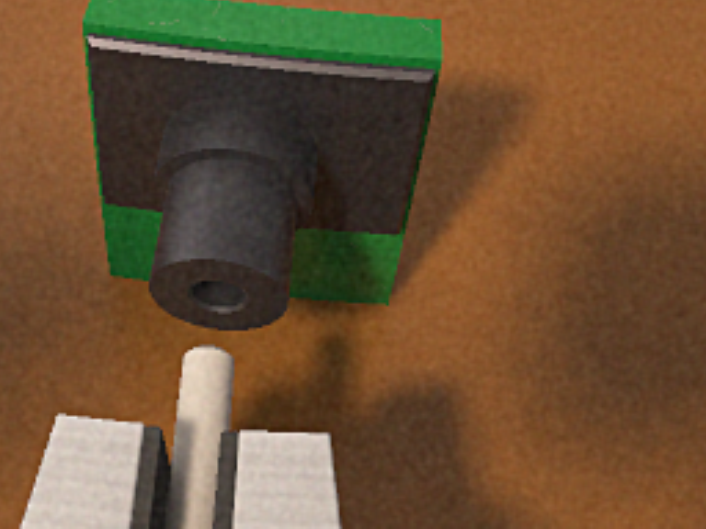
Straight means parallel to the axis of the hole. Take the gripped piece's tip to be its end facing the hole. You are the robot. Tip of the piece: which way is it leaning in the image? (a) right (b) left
b
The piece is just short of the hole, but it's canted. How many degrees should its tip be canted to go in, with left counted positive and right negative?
-2°
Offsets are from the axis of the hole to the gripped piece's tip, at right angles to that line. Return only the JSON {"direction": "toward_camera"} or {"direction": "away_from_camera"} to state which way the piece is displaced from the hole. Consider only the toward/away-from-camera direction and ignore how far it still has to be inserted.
{"direction": "away_from_camera"}
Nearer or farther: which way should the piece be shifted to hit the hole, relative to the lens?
Nearer
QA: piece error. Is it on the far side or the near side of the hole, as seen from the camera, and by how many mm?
Far side, 1.1 mm
